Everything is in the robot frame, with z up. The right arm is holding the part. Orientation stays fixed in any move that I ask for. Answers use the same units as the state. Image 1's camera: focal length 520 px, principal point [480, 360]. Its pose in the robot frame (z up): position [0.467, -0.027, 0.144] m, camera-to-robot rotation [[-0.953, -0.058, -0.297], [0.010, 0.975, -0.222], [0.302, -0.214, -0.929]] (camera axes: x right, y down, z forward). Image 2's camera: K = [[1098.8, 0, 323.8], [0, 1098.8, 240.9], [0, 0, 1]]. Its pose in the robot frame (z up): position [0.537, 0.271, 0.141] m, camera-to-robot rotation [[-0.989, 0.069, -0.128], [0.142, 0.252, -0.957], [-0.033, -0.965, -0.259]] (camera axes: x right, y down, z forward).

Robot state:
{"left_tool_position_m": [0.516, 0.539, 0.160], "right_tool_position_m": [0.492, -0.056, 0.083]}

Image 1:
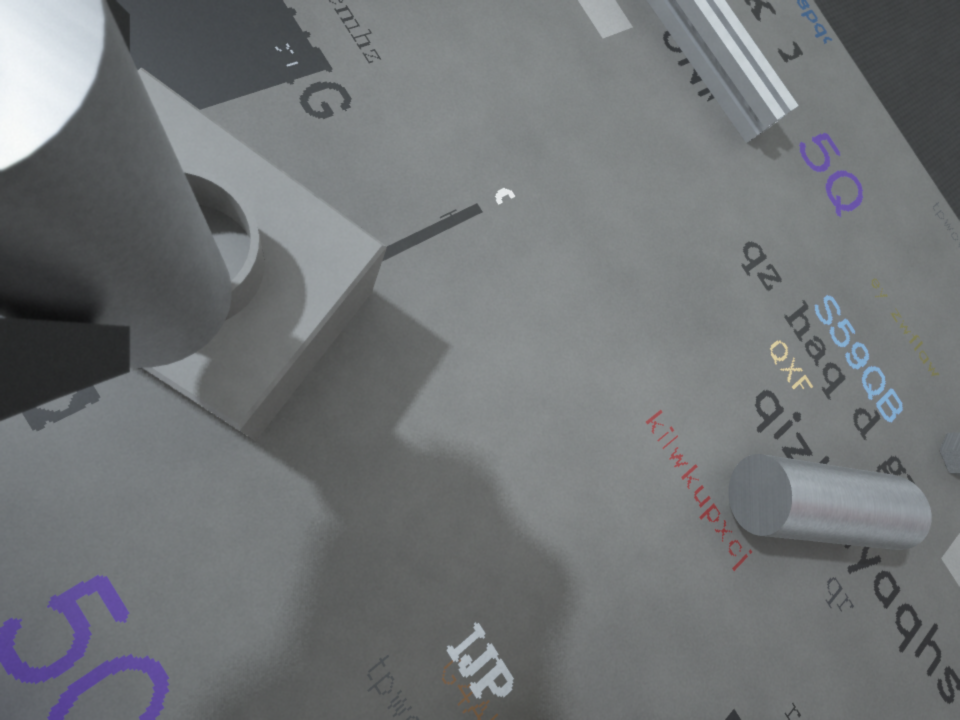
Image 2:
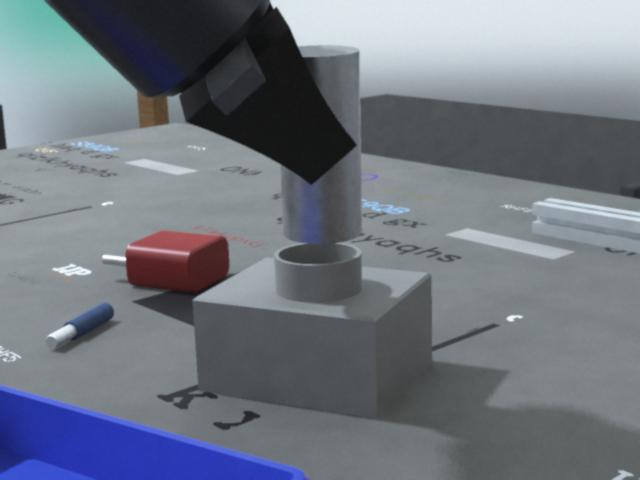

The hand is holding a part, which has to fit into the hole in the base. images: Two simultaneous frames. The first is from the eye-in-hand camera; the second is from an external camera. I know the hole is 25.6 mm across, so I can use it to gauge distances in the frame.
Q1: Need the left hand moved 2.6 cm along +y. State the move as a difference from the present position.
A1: [0.000, 0.026, 0.000]
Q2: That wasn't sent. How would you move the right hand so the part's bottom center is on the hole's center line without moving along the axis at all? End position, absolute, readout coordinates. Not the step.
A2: [0.492, -0.071, 0.083]
